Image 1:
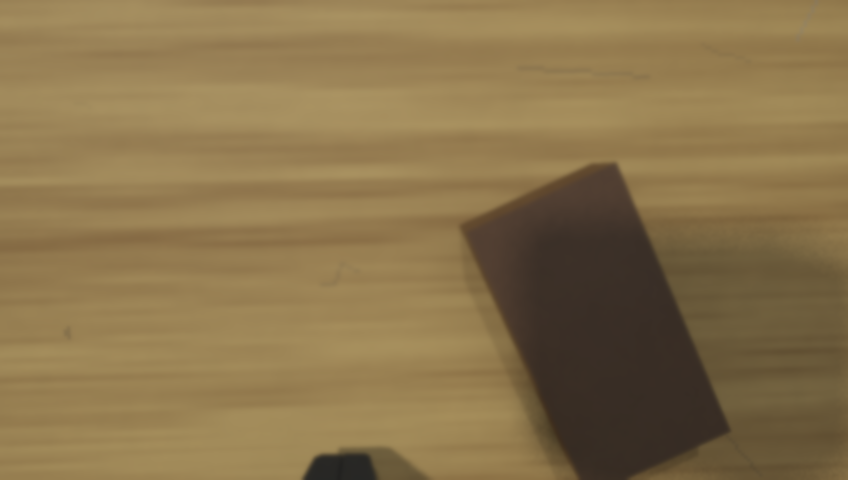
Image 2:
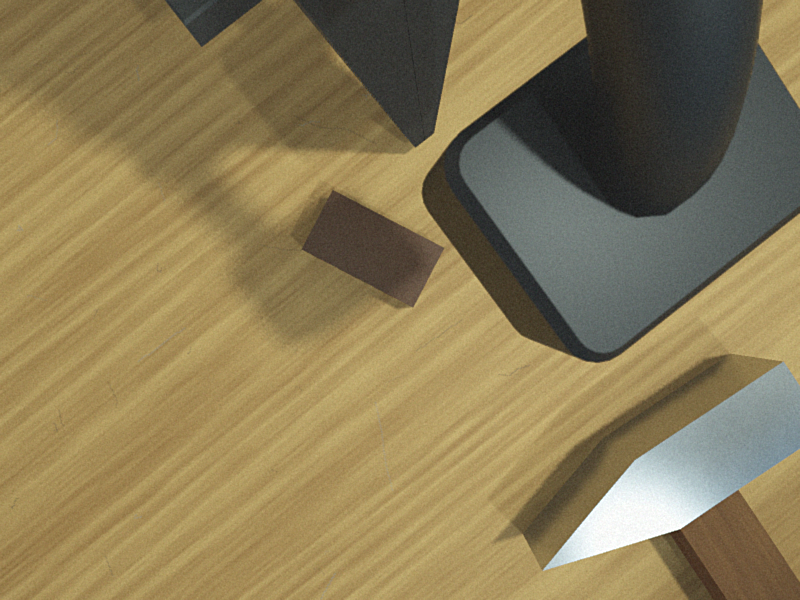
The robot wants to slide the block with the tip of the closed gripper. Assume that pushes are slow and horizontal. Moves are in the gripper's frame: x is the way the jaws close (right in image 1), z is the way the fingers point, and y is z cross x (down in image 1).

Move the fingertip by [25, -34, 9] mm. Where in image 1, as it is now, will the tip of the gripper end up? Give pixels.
[501, 240]

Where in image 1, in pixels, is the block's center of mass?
[589, 324]

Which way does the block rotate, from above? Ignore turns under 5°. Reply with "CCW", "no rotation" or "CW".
CW
